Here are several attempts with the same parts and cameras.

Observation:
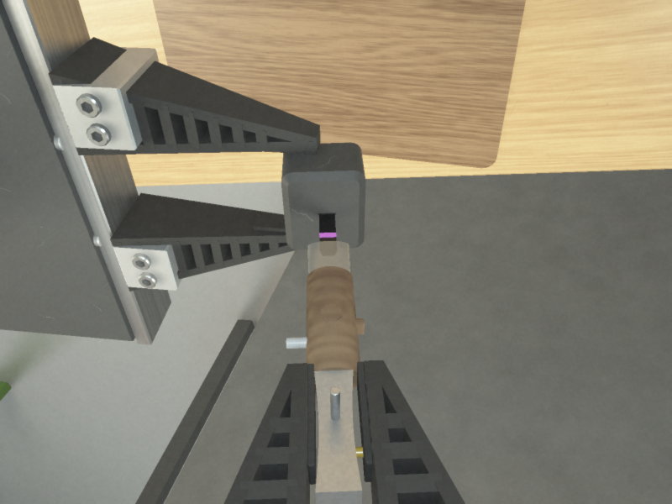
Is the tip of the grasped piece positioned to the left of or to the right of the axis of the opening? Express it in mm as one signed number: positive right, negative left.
0.0

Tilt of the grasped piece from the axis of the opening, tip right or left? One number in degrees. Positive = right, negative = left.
0

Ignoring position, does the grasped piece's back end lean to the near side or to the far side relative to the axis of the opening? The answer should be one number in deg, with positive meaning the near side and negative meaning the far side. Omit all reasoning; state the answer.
0
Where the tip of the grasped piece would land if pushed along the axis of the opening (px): (327, 216)
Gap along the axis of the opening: 0.1 mm

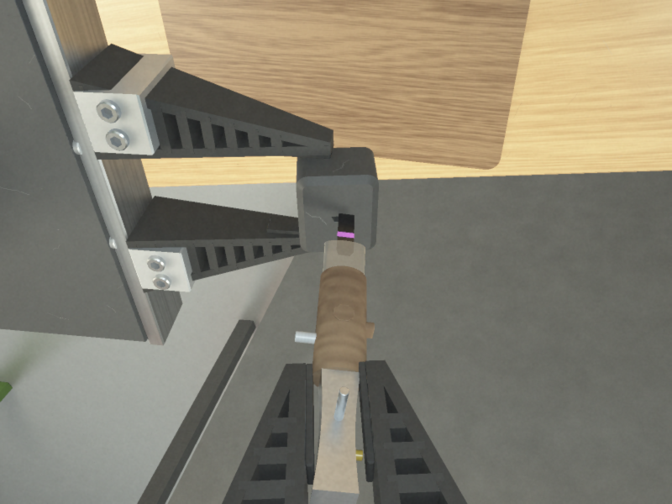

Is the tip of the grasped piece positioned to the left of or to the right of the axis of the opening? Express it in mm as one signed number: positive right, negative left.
1.7

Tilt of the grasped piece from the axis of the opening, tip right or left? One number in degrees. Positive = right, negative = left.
5
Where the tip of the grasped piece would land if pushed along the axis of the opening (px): (346, 212)
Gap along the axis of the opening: 1.8 mm

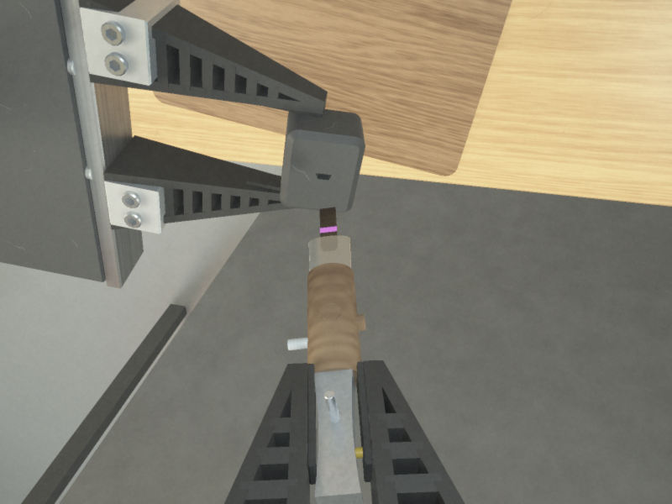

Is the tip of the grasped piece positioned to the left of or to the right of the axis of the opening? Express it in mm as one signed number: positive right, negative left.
0.9

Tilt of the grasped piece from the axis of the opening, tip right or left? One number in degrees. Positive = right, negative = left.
0

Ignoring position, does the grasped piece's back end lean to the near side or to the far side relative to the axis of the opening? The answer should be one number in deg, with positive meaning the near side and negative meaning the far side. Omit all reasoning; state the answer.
-2
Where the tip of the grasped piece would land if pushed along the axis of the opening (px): (326, 178)
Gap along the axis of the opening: 14.9 mm

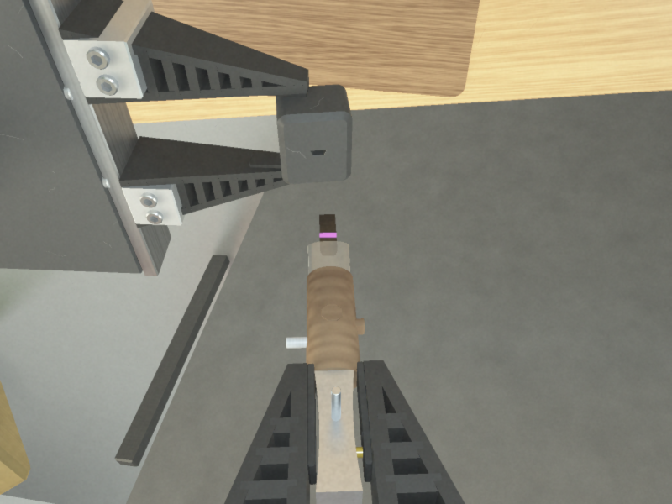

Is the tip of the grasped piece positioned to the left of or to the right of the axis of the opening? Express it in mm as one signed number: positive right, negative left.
0.1

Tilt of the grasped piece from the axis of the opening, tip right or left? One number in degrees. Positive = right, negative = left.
3

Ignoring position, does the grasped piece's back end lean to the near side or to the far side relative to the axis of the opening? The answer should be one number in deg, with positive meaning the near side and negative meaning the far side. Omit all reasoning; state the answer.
8
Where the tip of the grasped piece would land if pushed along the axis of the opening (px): (318, 152)
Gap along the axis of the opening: 27.4 mm
